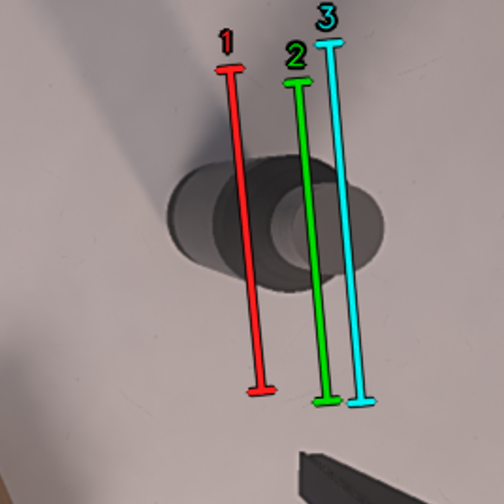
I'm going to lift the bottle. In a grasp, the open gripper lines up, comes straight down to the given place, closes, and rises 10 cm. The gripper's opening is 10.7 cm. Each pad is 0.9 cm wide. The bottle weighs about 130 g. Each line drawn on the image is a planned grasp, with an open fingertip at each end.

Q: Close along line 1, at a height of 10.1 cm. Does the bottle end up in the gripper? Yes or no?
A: No
